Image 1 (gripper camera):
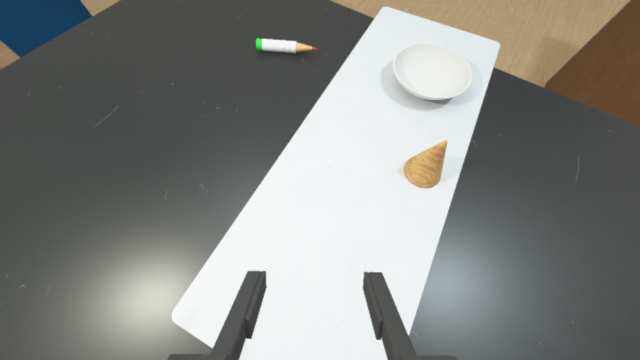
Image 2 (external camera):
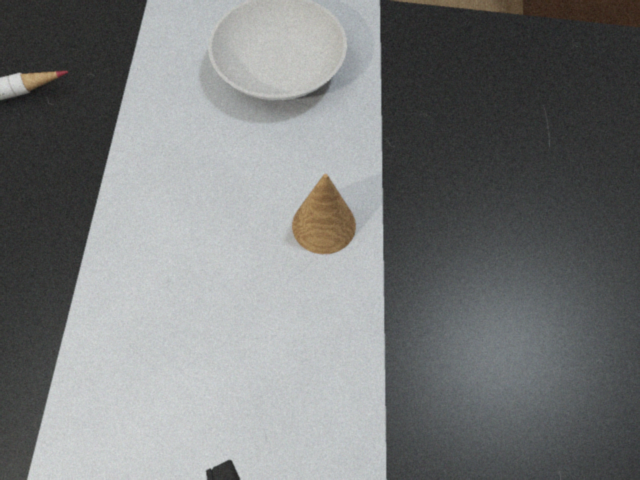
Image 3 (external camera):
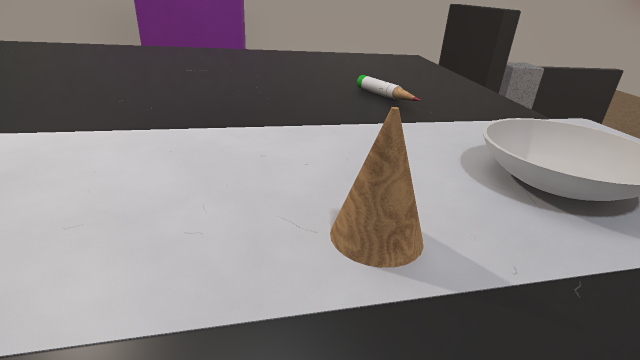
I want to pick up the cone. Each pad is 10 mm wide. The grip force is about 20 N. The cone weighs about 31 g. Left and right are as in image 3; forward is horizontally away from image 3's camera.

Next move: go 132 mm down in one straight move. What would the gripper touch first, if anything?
Nothing
